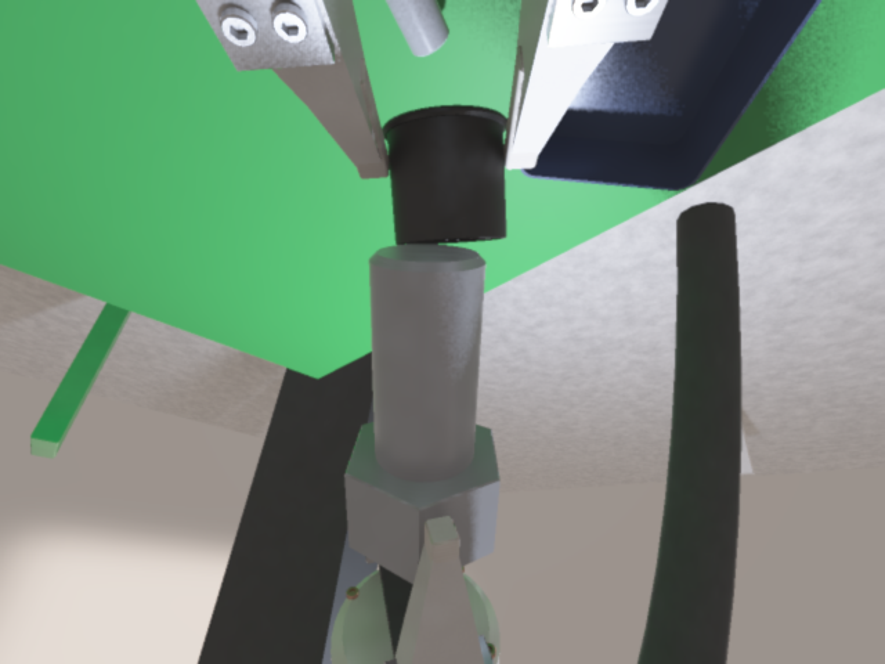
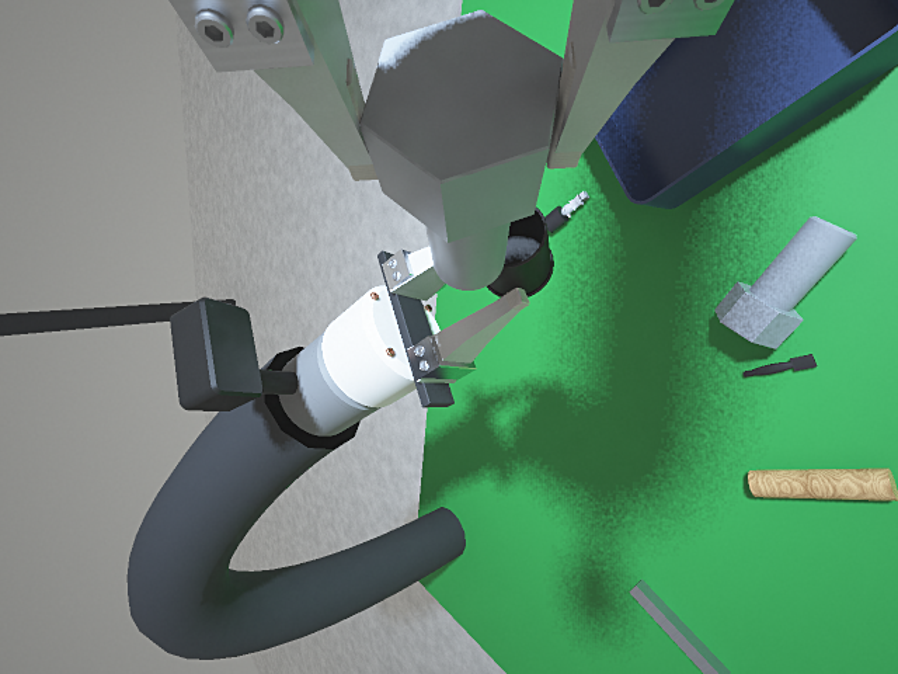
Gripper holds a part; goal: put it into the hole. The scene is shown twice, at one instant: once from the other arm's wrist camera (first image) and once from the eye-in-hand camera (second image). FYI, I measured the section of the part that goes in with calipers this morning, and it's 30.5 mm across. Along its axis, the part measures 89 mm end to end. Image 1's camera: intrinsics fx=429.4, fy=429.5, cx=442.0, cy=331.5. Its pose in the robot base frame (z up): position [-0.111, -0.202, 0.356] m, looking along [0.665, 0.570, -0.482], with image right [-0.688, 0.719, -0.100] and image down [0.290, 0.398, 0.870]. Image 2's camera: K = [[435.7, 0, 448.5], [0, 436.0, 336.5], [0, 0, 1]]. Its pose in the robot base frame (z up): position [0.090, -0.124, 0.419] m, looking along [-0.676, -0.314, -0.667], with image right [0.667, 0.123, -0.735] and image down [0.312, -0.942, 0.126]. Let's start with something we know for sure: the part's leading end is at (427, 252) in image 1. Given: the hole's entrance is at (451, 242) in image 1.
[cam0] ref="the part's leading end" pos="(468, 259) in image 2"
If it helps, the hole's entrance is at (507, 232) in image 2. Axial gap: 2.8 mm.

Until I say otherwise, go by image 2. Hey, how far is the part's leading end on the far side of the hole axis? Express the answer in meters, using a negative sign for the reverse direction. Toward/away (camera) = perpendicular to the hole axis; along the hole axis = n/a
-0.0070
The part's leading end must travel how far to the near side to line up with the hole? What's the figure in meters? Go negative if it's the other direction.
-0.0070
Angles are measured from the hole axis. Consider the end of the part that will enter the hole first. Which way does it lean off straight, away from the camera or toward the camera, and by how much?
Away from the camera, 5°
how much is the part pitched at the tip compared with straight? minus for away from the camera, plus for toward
-5°
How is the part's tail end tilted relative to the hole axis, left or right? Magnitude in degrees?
right, 11 degrees
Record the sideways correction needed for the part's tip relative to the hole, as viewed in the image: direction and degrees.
Right, 11°
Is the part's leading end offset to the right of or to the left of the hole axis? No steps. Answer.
left
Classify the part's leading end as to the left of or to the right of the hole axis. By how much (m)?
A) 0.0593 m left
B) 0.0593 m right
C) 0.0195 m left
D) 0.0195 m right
C
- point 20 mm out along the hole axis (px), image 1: (454, 307)
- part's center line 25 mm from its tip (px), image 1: (426, 341)
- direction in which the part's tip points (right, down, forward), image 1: [0.03, -0.94, -0.35]
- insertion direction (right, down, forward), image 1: [-0.06, -0.98, -0.17]
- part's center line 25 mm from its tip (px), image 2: (467, 229)
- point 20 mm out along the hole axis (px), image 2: (500, 206)
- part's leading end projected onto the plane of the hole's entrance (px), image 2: (470, 262)
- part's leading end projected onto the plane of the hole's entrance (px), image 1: (427, 241)
